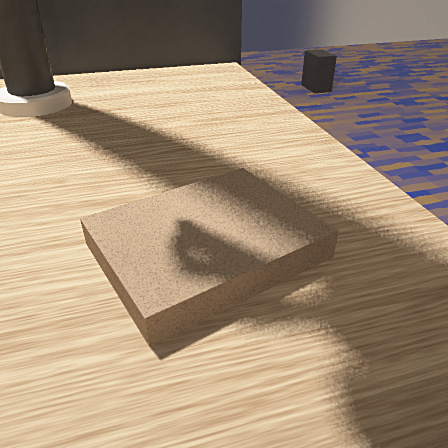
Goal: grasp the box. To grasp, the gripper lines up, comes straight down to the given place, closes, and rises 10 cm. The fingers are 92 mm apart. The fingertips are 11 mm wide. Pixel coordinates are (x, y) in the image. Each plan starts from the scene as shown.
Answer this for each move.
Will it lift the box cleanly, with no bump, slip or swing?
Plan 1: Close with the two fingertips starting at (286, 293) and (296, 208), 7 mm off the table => No
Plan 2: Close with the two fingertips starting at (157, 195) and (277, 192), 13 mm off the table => No
